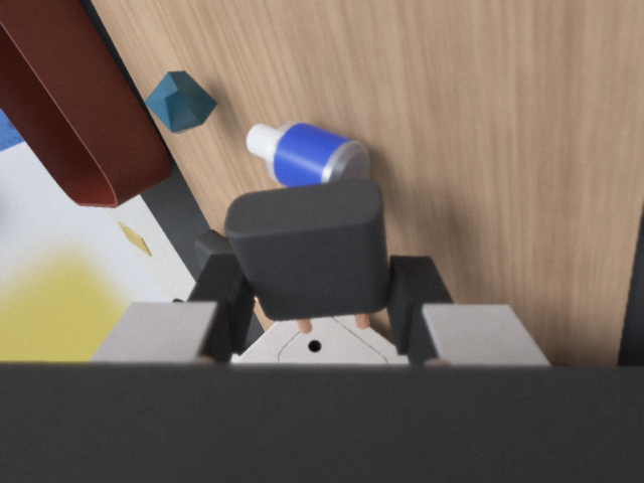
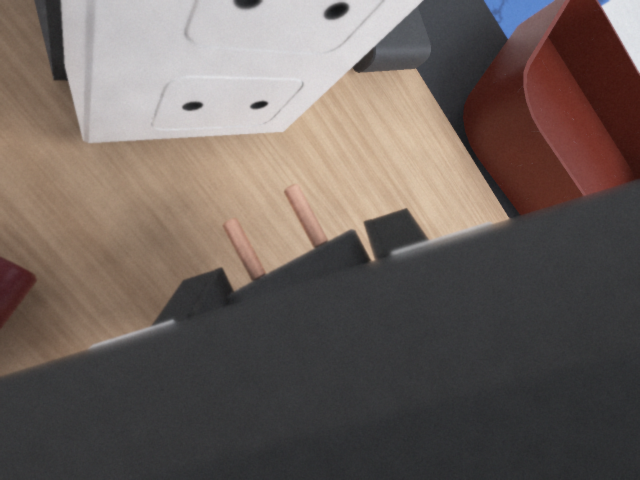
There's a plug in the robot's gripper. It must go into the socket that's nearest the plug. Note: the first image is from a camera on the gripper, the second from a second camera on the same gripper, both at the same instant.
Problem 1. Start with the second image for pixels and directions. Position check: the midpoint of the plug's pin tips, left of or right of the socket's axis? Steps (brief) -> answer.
Tip at (259,203), socket at (227,105)
Gap along the axis ≈ 28.3 mm
Pushed straight in, it lands at (232,103)
Its miss has a component of 5.7 px right
Scale that way ≈ 3.74 px/mm
Offset = 5.7 / 3.74 = 1.5 mm
Answer: Right
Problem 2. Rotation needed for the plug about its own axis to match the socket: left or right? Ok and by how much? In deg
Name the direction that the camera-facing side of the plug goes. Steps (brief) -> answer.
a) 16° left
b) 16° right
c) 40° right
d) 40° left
Across its tip, its midline runs from (222,224) to (297,182)
Matched to the socket, that would run from (221,220) to (293,189)
So it's rolled about 40° left
Answer: c
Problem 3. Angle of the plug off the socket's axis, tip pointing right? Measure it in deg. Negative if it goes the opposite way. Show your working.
Tip at (259,203)
20 mm back along its center line: (294,270)
If it were straight, that would be at (278,276)
The difference has a component of 17.4 px right
At about 3.79 px/mm, that's 17.4 / 3.79 = 4.6 mm
Its tail end leans asin(4.6 / 20) = 13° that way, so its tip points left
Answer: -13
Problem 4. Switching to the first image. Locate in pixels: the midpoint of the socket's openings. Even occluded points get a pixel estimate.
(333,361)
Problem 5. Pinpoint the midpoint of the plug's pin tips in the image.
(334,327)
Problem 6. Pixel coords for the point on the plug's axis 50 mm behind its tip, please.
(304,215)
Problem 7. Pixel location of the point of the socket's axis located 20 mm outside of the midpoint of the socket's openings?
(337,337)
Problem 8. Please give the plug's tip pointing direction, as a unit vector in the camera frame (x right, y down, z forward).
[0.17, 0.69, 0.70]
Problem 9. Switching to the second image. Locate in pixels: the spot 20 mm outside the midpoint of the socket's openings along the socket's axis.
(246,176)
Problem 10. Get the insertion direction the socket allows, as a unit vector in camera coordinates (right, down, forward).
[-0.26, -0.96, 0.04]
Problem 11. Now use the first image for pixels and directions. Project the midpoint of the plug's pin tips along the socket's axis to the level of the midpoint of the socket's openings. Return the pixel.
(329,362)
